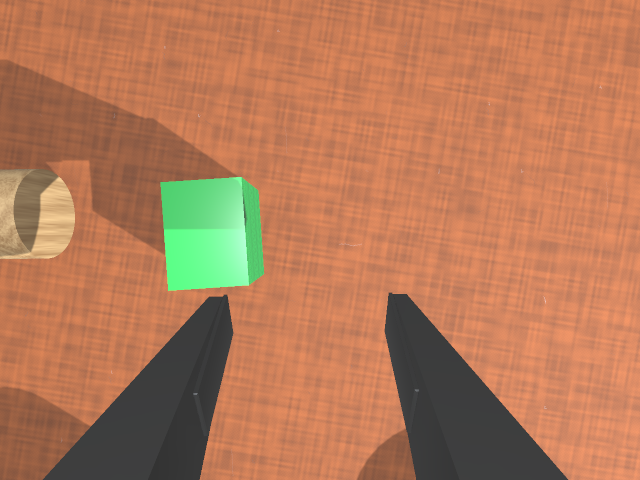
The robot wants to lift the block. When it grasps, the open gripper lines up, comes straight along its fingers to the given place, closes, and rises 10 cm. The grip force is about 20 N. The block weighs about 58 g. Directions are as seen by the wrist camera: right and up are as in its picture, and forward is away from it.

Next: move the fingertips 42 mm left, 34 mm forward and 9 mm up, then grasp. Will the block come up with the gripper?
No.

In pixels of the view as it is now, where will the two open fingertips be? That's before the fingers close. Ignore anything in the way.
(139, 274) and (259, 272)

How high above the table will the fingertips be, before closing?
56 mm

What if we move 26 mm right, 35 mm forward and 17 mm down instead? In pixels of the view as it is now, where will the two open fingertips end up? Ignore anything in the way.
(321, 340) and (439, 338)

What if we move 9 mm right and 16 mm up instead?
(263, 257) and (419, 255)

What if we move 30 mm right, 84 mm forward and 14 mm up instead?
(327, 255) and (417, 254)

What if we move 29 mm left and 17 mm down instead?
(130, 372) and (286, 370)
